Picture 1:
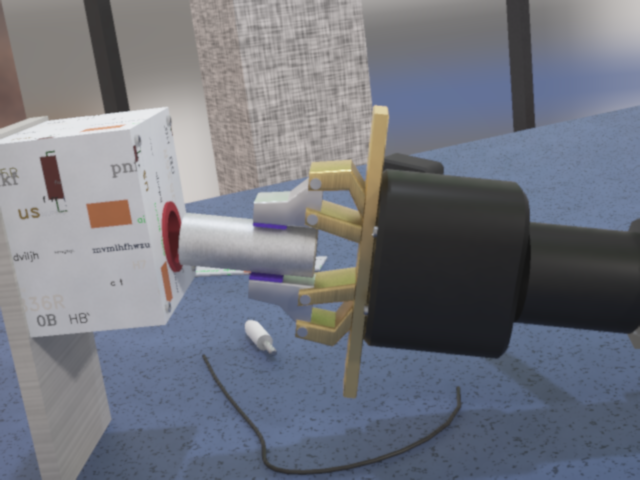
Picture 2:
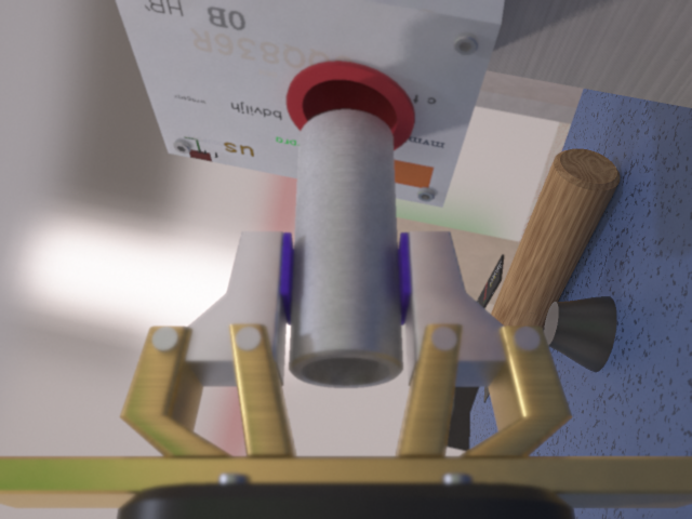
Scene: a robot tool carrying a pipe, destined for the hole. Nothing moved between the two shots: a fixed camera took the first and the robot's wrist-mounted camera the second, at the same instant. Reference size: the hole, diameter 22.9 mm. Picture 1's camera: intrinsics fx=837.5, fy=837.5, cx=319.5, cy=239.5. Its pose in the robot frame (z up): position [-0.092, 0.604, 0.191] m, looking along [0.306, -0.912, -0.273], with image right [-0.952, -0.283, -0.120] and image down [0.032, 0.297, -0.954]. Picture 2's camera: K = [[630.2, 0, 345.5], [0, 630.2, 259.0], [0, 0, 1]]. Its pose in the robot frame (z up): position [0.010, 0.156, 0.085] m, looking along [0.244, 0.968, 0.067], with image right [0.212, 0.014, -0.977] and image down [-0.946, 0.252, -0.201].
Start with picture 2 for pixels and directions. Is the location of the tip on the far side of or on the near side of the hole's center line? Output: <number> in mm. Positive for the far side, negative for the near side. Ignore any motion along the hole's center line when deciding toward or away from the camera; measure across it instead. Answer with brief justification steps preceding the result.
Picture 2: tip at [346, 141], hole at [349, 115]
Picture 1: tip at [184, 238], hole at [175, 236]
Let g be the gap along the axis, d the offset away from picture 2's camera, and s the offset to the right in picture 2
s ≈ 0.9 mm
In picture 2 it looks 6.2 mm out along the axis: 0.76 g + 0.64 d = 6.2
In picture 1 it looks 3.7 mm out along the axis: 0.97 g - 0.25 d + 0.03 s = 3.7
Solving: g = 4.8 mm, d = 4.0 mm
Answer: +4.0
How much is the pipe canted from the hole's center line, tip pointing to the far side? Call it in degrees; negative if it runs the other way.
+2
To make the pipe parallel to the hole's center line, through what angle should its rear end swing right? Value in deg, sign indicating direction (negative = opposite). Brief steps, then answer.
Tip at [346, 141]
50 mm back along its center line: [346, 339]
If it were straight, that would be at [293, 334]
The difference has a component of 51.2 px right
At about 4.99 px/mm, that's 51.2 / 4.99 = 10.3 mm
Its rear end leans asin(10.3 / 50) = 12° that way, so its tip points left
Answer: -12
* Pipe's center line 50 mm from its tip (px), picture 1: [300, 250]
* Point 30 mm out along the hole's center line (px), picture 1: [243, 229]
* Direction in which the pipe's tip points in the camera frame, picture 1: [-1.00, -0.10, 0.02]
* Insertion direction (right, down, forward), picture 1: [-0.99, 0.10, 0.08]
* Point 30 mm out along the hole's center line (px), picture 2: [320, 221]
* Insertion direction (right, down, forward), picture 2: [0.21, -0.86, 0.46]
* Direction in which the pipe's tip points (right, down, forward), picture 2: [0.00, -0.88, 0.48]
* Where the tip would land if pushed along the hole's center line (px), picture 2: [350, 126]
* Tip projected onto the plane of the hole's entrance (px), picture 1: [173, 239]
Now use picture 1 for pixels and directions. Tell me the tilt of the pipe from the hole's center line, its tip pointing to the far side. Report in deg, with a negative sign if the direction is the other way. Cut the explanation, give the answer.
-4
